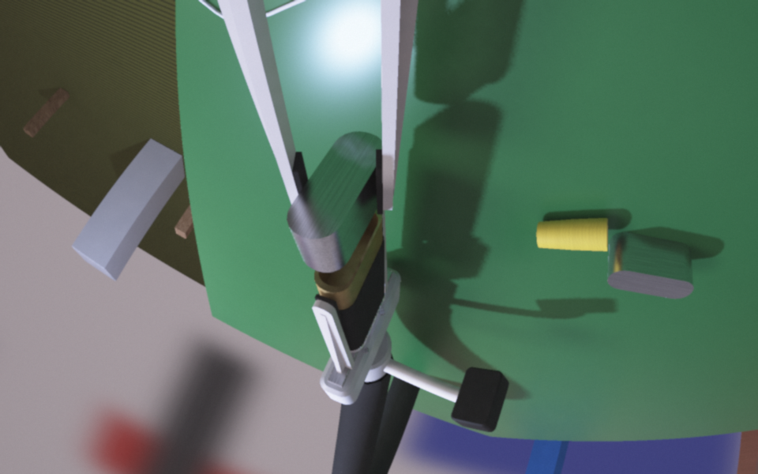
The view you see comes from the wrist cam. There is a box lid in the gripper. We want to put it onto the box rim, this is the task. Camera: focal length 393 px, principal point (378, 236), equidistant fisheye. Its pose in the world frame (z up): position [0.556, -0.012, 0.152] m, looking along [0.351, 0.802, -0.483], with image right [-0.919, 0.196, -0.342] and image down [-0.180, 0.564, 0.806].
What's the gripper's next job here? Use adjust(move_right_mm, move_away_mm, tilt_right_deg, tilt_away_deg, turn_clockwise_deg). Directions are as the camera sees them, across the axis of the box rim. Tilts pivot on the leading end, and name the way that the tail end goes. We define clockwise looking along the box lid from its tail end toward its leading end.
adjust(-0.1, 0.0, 2, 1, -2)
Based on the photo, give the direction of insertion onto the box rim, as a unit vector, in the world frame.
[0.19, 0.98, 0.02]
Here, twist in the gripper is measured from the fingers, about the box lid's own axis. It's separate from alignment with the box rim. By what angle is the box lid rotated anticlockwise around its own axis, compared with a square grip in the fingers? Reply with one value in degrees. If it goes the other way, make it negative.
-25
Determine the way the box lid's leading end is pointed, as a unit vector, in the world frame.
[0.17, 0.99, -0.01]
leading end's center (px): (345, 218)
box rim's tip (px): (349, 244)
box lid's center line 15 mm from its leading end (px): (341, 198)
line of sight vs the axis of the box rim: 31 degrees
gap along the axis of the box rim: 23.2 mm
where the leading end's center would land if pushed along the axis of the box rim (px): (349, 244)
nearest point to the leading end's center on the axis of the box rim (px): (345, 218)
